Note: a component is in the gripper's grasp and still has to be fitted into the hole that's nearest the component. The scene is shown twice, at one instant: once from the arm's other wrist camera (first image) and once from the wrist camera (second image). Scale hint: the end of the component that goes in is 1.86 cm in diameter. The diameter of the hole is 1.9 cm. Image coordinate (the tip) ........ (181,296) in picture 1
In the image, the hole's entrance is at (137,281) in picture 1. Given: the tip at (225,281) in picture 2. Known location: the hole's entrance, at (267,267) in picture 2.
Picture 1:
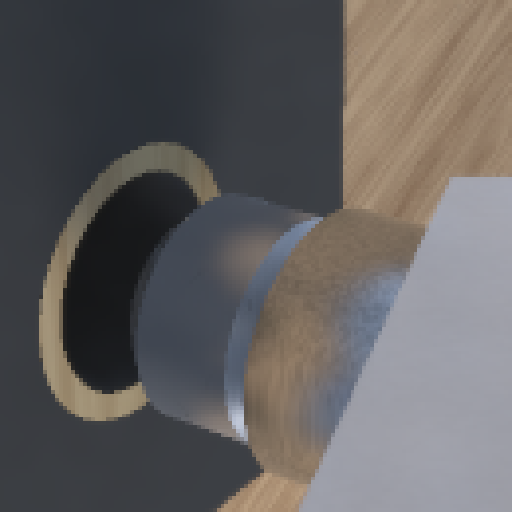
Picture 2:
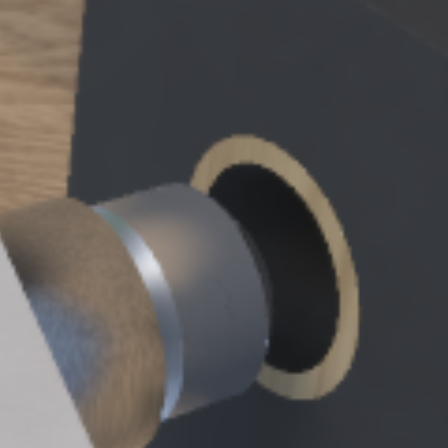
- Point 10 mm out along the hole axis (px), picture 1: (235,313)
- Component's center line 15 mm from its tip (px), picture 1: (336,345)
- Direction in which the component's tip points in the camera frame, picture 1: [-0.88, -0.21, 0.43]
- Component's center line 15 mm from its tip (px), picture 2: (78,327)
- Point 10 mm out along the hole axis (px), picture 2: (173,297)
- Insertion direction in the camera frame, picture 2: [0.88, -0.21, 0.43]
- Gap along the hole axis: 4.6 mm
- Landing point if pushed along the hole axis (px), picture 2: (267,267)
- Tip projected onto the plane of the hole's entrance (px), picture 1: (137,282)
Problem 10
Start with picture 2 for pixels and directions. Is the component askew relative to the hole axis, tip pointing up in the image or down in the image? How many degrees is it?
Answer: 0.0 degrees
